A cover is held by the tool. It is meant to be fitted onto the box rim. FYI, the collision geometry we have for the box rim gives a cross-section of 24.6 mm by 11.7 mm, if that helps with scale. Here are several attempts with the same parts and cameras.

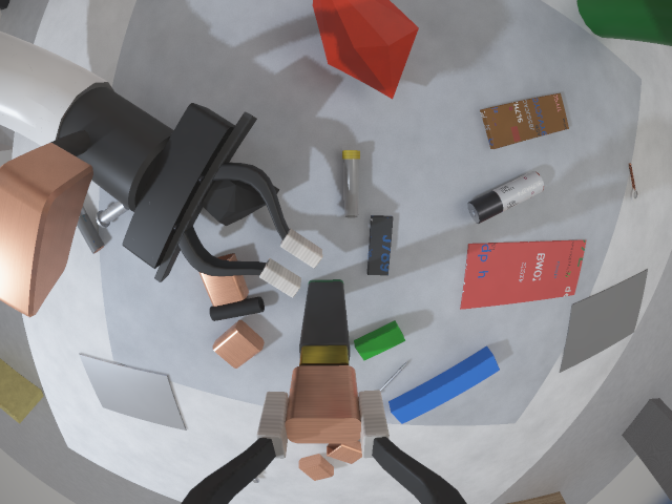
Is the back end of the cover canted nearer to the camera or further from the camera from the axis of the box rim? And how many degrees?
0°
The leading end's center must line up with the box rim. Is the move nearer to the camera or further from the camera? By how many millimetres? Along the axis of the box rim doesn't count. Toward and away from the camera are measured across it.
0.0 mm
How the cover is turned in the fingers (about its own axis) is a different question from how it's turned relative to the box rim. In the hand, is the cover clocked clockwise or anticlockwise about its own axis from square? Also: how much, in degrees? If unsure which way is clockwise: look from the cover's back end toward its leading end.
0°
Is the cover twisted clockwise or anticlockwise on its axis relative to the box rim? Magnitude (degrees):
0°
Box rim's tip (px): x=324, y=372

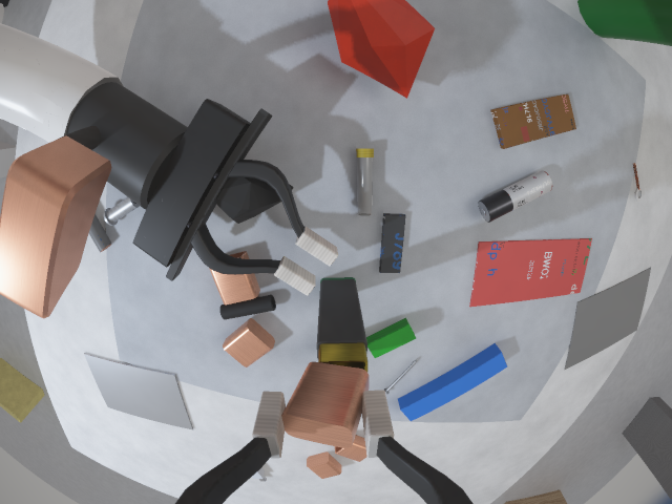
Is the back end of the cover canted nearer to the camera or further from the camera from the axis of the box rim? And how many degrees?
Further, 4°
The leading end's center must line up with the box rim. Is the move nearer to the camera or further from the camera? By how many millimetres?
Further, 1.0 mm
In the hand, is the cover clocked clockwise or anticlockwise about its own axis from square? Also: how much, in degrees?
Anticlockwise, 3°
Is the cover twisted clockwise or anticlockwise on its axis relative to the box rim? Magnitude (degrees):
Anticlockwise, 2°
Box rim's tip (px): x=343, y=370

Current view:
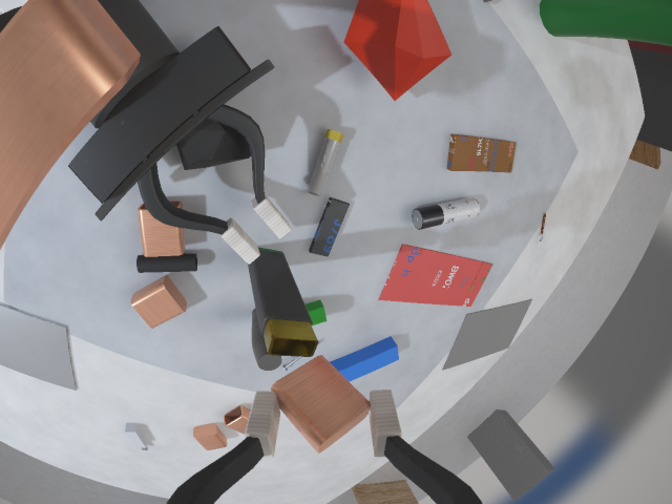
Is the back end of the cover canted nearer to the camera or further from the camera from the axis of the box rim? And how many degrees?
Further, 15°
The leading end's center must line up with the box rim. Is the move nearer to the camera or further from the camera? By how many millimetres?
Nearer, 2.5 mm
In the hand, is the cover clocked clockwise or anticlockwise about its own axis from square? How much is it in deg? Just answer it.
Clockwise, 9°
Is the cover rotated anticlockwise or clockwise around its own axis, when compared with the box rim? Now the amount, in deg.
Anticlockwise, 20°
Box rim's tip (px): x=293, y=347

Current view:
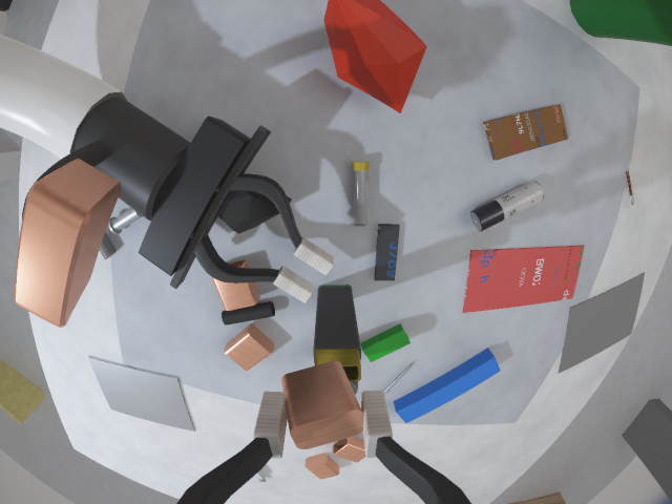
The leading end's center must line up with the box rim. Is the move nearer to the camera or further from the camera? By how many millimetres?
Further, 7.3 mm
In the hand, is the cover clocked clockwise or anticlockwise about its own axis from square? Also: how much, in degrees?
Anticlockwise, 10°
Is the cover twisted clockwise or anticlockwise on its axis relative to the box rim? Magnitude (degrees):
Anticlockwise, 10°
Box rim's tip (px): x=338, y=373

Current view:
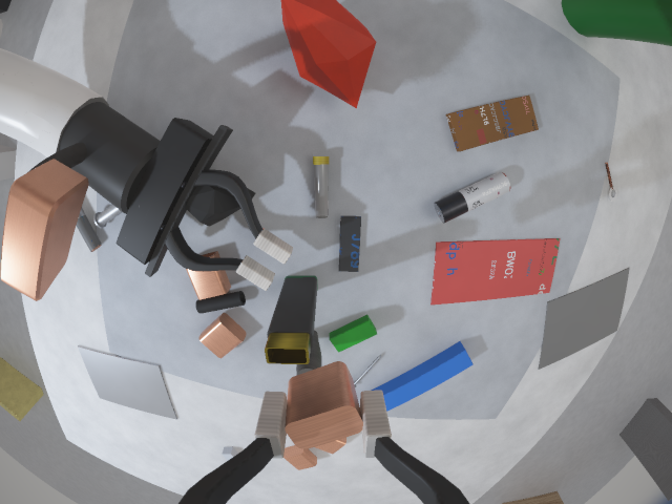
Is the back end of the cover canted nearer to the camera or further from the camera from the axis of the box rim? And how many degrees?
Nearer, 7°
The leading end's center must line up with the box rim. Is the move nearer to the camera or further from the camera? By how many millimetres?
Further, 4.9 mm
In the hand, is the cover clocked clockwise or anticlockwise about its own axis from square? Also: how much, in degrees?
Anticlockwise, 21°
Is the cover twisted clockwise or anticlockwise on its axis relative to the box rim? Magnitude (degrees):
Anticlockwise, 20°
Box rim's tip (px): x=286, y=356

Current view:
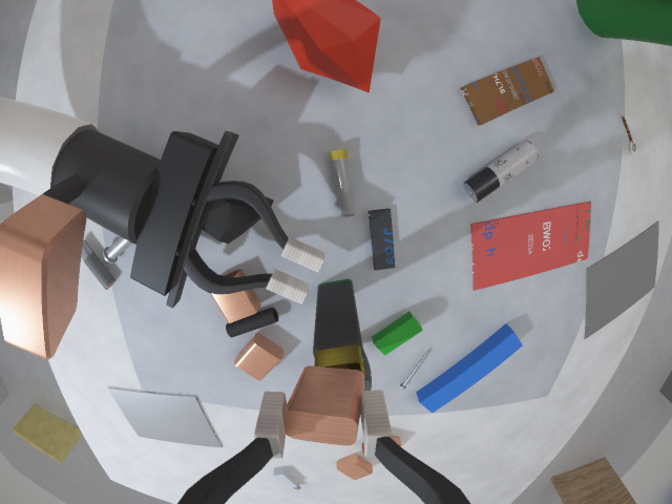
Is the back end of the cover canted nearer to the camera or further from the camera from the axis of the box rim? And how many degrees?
Nearer, 5°
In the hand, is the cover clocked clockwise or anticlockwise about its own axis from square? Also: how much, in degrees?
0°
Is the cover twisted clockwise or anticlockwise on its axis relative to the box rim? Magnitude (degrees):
Clockwise, 9°
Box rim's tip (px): x=339, y=373

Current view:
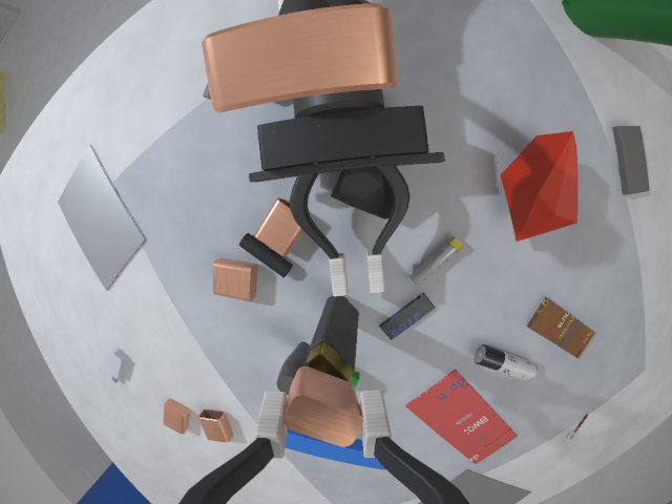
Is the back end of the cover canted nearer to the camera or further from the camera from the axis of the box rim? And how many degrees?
Nearer, 13°
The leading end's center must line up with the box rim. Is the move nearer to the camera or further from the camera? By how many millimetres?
Nearer, 1.8 mm
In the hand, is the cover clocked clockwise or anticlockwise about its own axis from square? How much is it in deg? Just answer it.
Clockwise, 24°
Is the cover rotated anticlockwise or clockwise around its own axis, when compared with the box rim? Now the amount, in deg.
Anticlockwise, 24°
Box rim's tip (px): x=328, y=374

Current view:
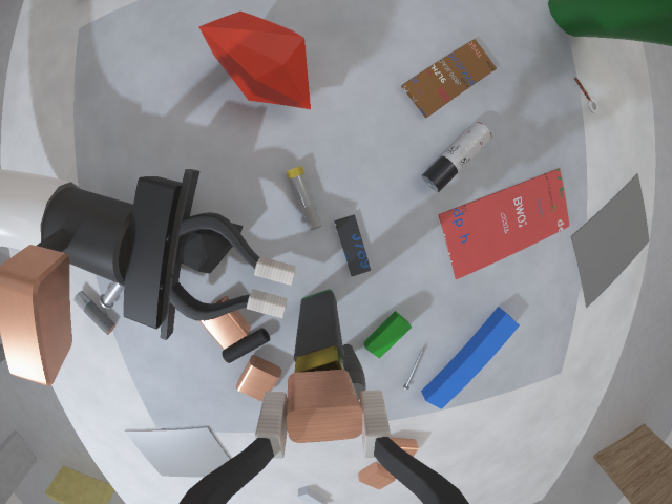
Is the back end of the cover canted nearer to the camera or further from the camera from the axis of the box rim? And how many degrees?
Nearer, 9°
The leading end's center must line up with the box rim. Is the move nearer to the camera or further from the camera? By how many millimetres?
Further, 0.3 mm
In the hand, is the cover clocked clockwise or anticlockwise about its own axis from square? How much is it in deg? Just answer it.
Anticlockwise, 1°
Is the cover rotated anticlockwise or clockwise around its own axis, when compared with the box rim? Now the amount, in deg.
Clockwise, 19°
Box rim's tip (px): x=319, y=375
